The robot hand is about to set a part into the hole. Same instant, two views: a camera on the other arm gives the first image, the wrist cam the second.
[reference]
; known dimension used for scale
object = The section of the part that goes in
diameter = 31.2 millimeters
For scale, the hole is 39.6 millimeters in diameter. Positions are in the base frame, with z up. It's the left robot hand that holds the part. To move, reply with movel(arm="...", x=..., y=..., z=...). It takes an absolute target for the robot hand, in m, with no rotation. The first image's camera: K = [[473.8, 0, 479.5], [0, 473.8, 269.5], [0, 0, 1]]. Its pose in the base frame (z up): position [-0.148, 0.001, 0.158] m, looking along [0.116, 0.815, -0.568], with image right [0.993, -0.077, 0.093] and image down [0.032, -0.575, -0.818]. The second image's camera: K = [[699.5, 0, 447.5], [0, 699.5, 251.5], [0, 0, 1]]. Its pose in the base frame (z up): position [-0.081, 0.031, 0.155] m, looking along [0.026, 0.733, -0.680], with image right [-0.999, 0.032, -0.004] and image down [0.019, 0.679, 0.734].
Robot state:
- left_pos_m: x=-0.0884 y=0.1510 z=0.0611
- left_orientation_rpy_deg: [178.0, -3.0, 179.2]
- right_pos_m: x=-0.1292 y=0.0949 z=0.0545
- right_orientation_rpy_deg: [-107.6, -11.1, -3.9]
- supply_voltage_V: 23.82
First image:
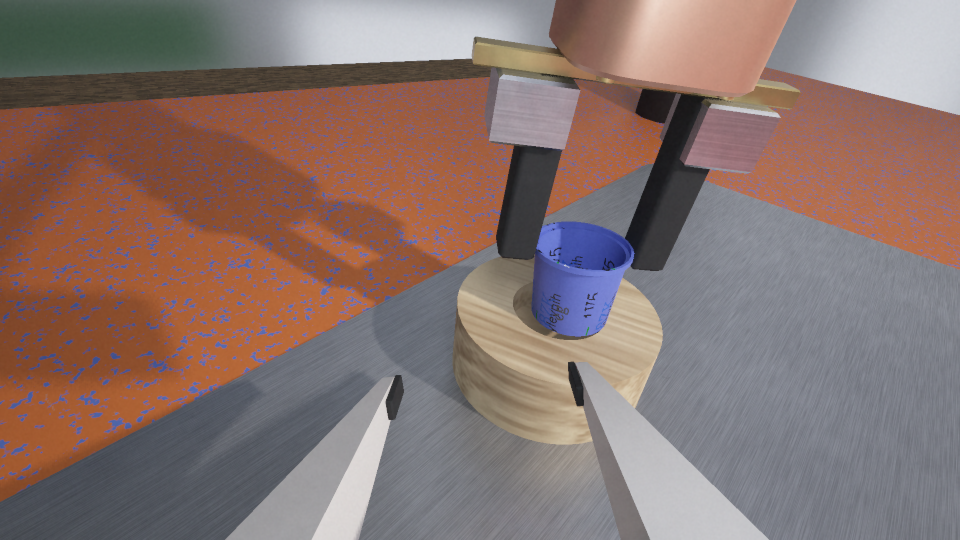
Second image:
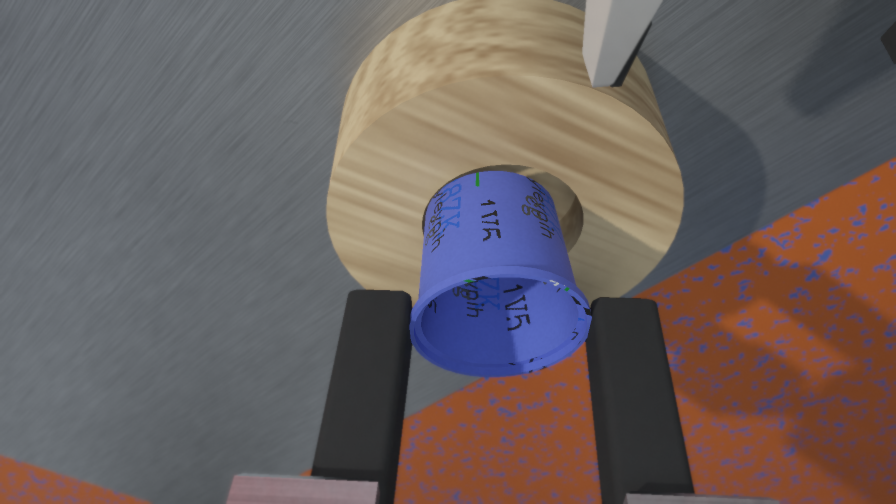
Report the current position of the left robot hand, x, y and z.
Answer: x=-0.0884 y=0.1510 z=0.0611

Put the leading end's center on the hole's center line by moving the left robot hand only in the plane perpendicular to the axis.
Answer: movel(arm="left", x=-0.0914, y=0.1550, z=0.0611)
